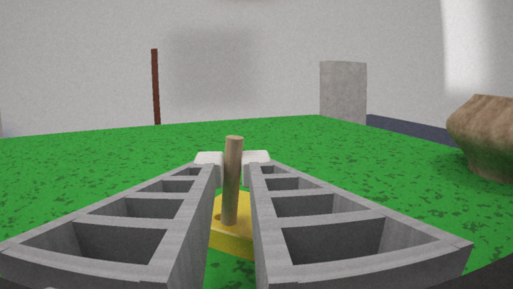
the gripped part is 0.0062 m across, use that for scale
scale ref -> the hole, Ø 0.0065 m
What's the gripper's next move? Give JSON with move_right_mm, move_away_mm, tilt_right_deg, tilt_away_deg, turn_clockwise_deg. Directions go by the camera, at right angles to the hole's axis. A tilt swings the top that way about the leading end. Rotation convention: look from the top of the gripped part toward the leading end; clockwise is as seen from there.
{"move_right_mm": -2.3, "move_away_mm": 5.7, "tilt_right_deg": -6, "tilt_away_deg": 1, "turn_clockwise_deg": 0}
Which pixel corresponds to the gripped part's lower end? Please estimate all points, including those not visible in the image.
(228, 222)
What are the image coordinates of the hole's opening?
(222, 216)
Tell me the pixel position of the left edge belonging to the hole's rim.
(214, 216)
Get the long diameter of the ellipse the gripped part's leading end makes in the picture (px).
16
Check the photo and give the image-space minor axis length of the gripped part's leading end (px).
8
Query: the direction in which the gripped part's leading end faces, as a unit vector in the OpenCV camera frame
[-0.07, 0.98, 0.21]
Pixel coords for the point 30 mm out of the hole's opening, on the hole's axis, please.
(219, 144)
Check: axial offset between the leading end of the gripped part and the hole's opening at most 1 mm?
Yes
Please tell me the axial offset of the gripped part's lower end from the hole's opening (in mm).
0.5
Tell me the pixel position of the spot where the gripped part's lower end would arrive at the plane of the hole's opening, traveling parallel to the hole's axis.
(228, 223)
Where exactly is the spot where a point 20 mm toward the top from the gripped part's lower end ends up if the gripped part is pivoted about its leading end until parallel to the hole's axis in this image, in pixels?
(226, 173)
